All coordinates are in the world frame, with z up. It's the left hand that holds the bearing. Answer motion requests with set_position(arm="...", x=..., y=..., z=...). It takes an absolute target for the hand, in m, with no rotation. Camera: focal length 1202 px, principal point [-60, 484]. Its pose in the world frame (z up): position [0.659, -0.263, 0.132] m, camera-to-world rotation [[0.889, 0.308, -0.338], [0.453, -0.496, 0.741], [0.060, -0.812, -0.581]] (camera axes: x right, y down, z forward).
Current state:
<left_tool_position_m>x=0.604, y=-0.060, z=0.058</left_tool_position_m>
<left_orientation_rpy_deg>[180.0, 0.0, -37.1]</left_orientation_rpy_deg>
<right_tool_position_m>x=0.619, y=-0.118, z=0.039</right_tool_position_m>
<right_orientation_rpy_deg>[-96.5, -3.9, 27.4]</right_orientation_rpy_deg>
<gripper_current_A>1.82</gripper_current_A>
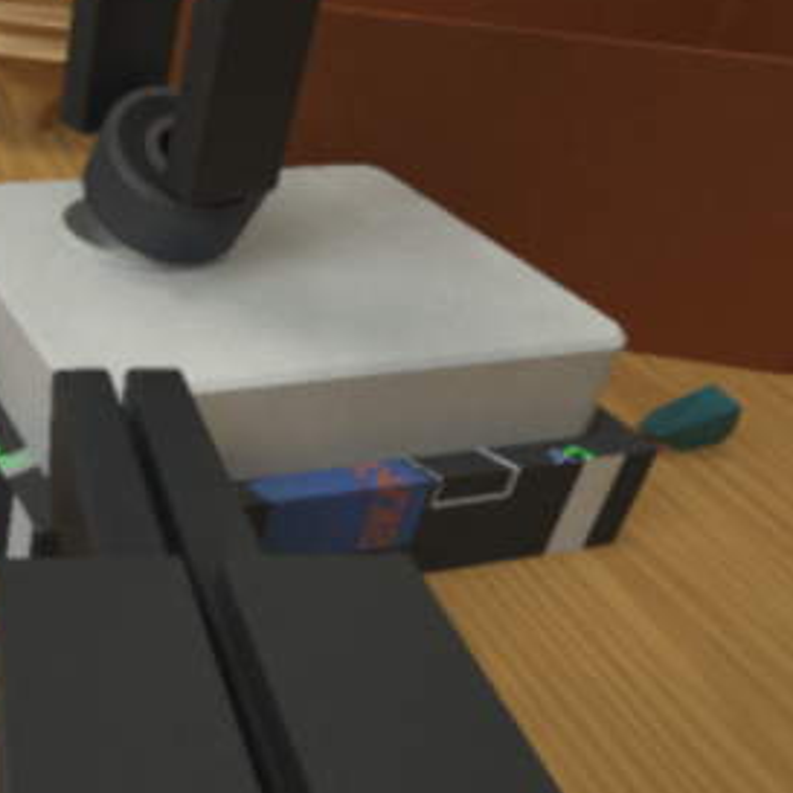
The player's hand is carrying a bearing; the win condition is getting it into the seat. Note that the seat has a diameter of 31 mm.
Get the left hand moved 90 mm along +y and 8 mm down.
set_position(arm="left", x=0.604, y=0.030, z=0.050)
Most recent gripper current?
1.82 A
